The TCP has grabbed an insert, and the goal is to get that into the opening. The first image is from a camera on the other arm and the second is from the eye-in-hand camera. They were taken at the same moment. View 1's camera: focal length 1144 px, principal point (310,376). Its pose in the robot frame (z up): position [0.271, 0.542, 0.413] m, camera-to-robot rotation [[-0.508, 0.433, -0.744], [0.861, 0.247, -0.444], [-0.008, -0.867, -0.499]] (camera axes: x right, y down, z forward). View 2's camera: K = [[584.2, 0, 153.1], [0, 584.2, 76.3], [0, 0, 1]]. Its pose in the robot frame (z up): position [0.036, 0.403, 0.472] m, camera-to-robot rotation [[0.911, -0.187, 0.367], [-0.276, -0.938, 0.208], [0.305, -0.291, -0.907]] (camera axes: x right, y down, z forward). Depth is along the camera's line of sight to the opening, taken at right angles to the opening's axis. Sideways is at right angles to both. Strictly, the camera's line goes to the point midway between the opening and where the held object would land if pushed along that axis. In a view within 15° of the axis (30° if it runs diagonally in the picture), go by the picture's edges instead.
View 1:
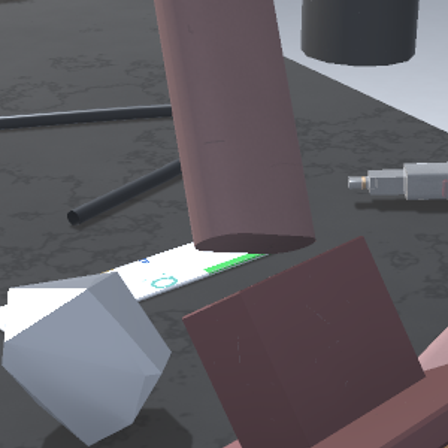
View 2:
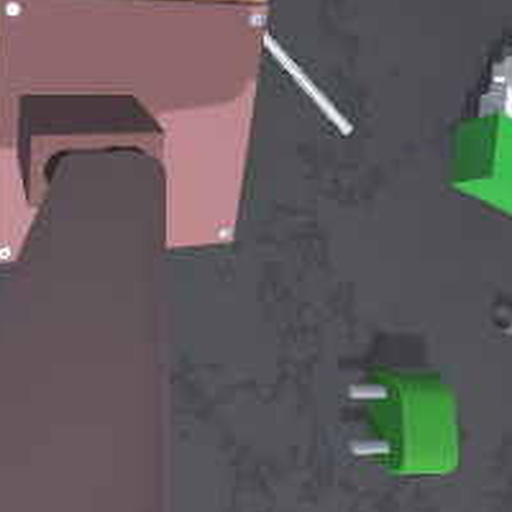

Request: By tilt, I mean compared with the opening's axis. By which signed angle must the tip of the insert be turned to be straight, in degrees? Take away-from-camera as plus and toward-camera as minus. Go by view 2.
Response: -10°

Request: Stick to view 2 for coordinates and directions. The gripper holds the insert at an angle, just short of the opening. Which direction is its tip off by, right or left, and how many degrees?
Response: Right, 16 degrees

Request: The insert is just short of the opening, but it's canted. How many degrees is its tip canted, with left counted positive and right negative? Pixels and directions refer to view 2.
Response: -16°

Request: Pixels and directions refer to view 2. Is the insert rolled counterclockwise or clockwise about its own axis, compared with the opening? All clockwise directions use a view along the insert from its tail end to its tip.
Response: Counterclockwise

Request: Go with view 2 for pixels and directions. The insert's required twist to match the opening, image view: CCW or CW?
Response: CW

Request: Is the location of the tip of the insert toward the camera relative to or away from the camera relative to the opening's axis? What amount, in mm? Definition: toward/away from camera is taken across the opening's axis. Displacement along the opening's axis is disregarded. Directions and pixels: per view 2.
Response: Toward, 0.4 mm
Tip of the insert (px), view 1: (256,244)
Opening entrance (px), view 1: (273,275)
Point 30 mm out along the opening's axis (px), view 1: (215,149)
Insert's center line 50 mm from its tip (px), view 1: (219,26)
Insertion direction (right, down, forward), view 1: [0.41, 0.91, 0.09]
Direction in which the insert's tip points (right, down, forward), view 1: [0.17, 0.98, -0.11]
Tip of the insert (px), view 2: (110,176)
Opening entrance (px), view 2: (98,169)
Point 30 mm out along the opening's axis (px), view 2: (124,222)
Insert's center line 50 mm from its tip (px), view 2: (87,285)
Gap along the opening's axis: 7.7 mm
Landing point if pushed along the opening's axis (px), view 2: (104,164)
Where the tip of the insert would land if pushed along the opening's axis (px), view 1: (271,276)

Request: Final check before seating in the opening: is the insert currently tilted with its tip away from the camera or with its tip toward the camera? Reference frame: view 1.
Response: It is tilted with its tip 12° toward the camera.

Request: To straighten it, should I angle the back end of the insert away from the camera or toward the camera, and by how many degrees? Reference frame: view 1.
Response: Toward the camera, 12 degrees

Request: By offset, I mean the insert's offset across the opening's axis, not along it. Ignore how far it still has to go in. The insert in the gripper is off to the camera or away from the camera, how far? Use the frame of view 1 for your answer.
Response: To the camera, 2.3 mm.

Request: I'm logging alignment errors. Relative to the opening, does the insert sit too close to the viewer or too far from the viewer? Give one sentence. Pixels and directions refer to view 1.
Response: It sits too close to the viewer.
